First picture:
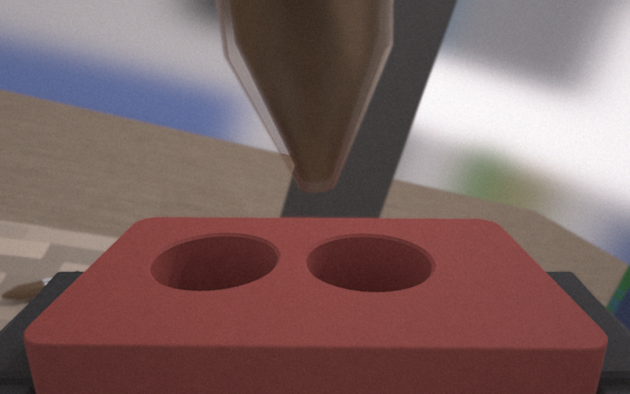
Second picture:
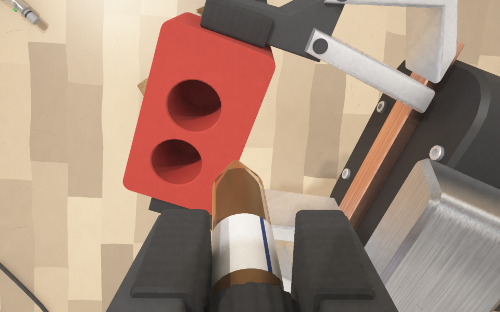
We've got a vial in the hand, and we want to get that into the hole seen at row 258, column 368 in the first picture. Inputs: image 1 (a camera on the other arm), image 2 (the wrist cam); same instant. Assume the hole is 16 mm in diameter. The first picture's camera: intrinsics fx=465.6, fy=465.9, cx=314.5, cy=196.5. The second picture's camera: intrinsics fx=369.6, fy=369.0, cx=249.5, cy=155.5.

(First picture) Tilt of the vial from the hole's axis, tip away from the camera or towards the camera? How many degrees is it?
7.2° away
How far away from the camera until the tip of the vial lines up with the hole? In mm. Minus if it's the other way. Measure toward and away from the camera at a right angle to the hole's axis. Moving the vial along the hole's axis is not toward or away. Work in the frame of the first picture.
+16.2
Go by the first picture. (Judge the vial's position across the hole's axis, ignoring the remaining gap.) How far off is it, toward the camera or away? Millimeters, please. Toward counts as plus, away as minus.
+16.2 mm
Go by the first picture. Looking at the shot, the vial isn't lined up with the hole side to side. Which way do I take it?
Right
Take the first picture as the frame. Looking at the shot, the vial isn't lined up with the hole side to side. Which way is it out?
Left
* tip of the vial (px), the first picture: (316, 184)
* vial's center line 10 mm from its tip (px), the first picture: (309, 66)
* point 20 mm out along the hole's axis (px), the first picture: (374, 100)
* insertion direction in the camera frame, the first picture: [0.00, 0.95, 0.32]
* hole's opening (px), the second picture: (194, 107)
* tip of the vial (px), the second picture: (235, 164)
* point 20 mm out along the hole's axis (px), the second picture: (182, 132)
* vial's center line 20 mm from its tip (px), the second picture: (240, 212)
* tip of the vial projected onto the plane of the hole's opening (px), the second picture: (237, 143)
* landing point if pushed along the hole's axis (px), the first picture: (316, 331)
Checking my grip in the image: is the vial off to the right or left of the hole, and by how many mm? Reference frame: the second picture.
Right, 15.3 mm
